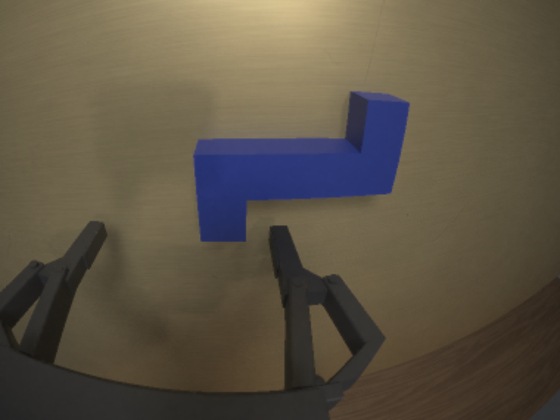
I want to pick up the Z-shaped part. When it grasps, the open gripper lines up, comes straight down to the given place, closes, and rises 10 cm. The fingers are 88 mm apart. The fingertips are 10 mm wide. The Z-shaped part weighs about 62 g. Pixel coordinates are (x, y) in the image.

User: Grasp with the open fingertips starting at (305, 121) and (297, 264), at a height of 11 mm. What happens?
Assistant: It's held firmly, and lifts cleanly.
